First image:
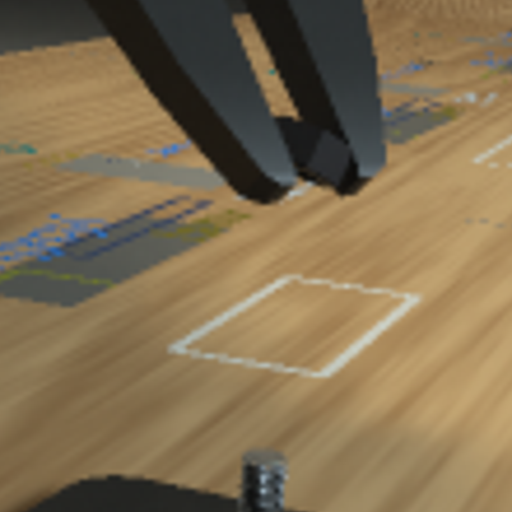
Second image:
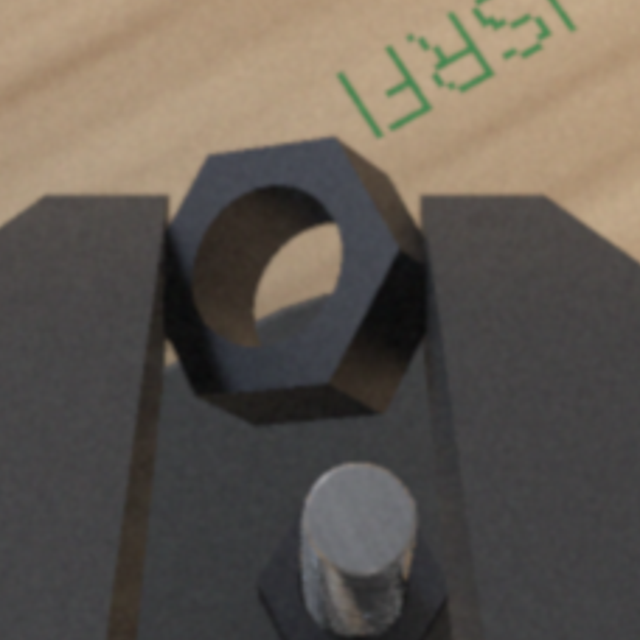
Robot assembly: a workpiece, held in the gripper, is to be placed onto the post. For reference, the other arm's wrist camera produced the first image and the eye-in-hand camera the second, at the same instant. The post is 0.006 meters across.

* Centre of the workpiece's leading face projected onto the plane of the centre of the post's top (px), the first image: (277, 453)
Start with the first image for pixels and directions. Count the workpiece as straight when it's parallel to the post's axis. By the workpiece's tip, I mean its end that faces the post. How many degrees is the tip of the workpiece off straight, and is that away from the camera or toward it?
18.6°, toward the camera
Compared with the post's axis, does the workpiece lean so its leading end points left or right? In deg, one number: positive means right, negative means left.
-20.2
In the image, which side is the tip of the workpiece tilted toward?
Left
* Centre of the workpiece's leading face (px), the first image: (297, 172)
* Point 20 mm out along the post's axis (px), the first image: (275, 305)
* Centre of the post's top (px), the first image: (264, 456)
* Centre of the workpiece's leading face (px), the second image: (325, 301)
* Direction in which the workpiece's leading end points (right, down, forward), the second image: [0.46, 0.41, 0.79]
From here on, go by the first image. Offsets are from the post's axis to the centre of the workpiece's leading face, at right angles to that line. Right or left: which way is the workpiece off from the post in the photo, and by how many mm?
Right, 1.6 mm
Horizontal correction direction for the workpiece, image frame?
left
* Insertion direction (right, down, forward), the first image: [-0.07, 0.93, 0.35]
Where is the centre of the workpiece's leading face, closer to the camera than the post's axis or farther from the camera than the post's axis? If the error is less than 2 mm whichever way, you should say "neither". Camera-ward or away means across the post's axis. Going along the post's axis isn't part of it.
neither
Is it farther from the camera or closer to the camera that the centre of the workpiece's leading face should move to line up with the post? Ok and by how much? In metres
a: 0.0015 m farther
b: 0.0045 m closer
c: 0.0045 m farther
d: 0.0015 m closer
d
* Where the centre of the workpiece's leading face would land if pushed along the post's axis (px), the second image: (318, 519)
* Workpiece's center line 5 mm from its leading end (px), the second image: (266, 265)
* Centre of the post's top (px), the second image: (360, 517)
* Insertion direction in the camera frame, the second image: [0.00, 0.47, 0.89]
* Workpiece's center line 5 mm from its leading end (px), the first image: (313, 134)
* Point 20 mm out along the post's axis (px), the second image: (369, 412)
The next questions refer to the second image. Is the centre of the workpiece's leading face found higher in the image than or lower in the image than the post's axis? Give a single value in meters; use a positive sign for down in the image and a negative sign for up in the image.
+0.0001
